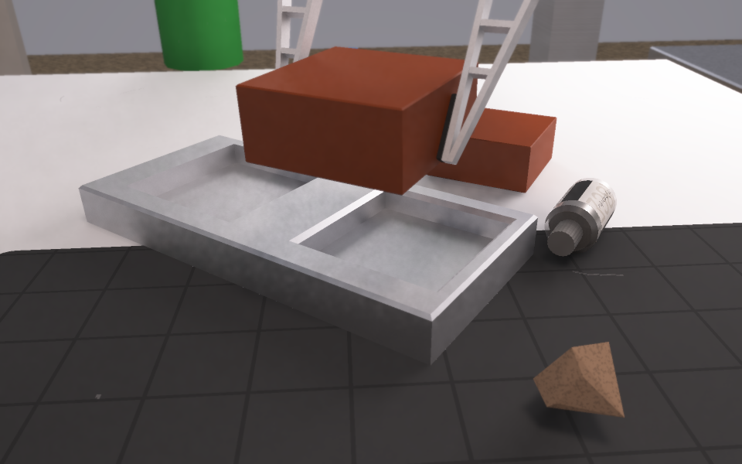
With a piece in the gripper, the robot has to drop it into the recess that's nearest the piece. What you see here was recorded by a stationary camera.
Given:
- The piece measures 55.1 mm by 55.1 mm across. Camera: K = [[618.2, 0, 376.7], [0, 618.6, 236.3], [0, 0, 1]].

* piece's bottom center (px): (365, 147)
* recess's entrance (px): (406, 229)
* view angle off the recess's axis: 63°
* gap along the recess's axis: 41.0 mm
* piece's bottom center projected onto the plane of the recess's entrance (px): (367, 256)
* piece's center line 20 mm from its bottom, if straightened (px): (364, 87)
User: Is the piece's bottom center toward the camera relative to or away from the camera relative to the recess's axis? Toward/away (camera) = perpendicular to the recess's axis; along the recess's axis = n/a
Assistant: toward
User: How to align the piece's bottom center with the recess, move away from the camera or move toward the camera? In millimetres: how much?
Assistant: away, 20.6 mm
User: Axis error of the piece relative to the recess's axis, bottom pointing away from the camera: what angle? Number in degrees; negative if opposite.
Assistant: 1
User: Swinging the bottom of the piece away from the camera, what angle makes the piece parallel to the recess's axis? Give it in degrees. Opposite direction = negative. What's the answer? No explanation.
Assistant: -1
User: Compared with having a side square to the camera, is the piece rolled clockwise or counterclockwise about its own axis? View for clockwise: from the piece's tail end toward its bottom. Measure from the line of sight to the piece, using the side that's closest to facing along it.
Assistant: clockwise
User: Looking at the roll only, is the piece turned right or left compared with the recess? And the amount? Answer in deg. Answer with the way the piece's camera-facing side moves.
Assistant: right, 6°
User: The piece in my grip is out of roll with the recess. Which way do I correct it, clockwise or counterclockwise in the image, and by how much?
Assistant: Clockwise, by 6°.
